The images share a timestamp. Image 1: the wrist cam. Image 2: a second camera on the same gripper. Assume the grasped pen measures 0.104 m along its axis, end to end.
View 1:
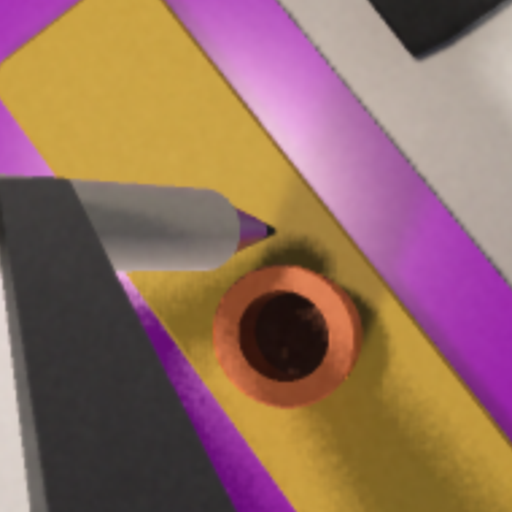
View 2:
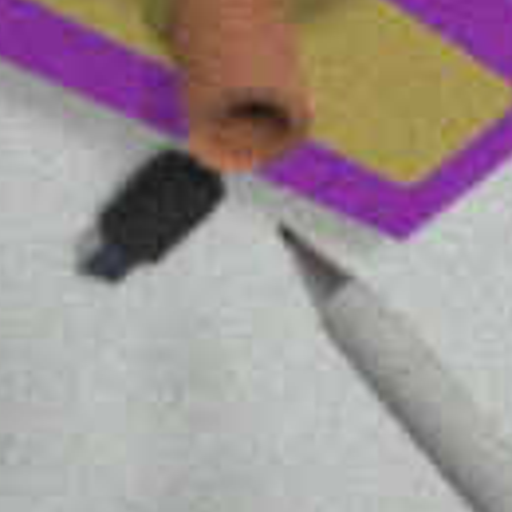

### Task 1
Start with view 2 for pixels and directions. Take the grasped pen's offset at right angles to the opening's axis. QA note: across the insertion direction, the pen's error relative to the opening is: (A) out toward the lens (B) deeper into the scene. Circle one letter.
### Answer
B
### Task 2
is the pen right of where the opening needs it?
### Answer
yes
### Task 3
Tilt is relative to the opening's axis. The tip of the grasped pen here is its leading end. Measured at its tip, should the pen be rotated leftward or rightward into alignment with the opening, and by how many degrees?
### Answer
Rightward, 20°
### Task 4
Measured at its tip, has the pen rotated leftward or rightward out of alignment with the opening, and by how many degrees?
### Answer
Leftward, 20°
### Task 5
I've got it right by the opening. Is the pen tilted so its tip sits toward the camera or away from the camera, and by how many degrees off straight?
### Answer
Tip away from the camera, 3°
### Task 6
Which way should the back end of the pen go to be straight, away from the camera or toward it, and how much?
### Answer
Away from the camera, 3 degrees.
